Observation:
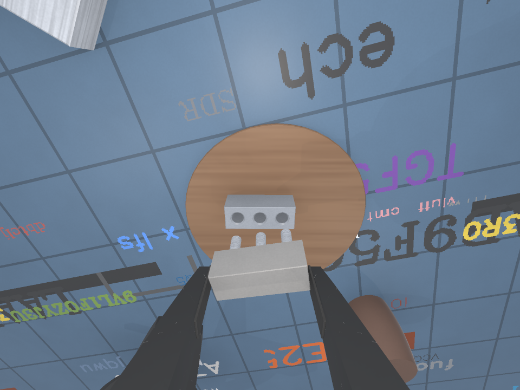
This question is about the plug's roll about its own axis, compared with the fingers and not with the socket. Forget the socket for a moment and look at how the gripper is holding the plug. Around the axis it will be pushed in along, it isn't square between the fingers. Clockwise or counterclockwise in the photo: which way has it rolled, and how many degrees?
counterclockwise, 11 degrees
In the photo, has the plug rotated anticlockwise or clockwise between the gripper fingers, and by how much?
It has rotated 11° anticlockwise between the fingers.
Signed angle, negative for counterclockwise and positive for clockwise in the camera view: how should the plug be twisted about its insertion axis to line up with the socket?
11°
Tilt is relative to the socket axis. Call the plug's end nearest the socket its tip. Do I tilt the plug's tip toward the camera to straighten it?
No.
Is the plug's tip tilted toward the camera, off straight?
Yes.
